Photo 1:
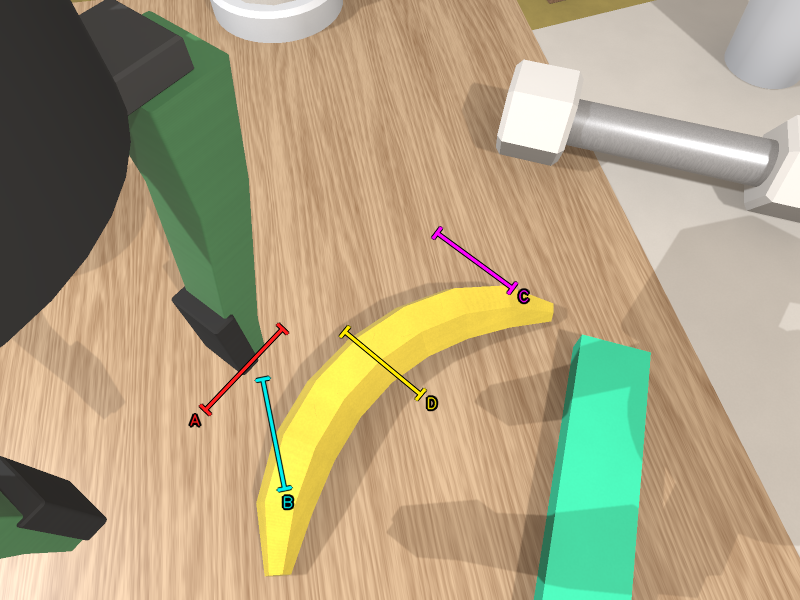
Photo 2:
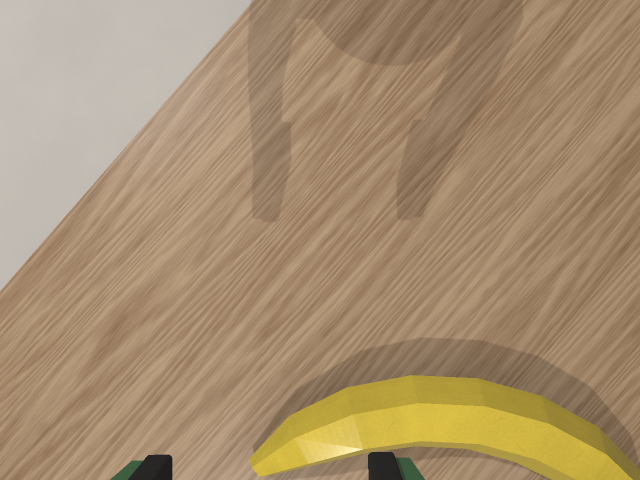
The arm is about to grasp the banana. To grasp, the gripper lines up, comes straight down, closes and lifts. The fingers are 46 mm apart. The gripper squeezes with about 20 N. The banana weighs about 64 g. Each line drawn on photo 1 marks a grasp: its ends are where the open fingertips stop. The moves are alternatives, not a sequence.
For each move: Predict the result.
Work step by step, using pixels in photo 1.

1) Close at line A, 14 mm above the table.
Open fingertips: [205, 409] and [282, 328]
Way in: clear.
Between the pads: nothing. They close 19 mm to the side of it.
Answer: The fingers miss it, and close on air.

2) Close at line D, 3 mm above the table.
Open fingertips: [344, 331] and [420, 394]
Way in: clear.
The fingers overlap it by 21 mm from their tips.
Width at the pads: 30 mm
Once gripped, the pads press on it about 5° from head-on.
Weight: about 64 g
Center of mass: [384, 375], 9 mm horizontally from the middle of where it's gripped
The pads can hold that.
Answer: It's held firmly, and lifts cleanly.
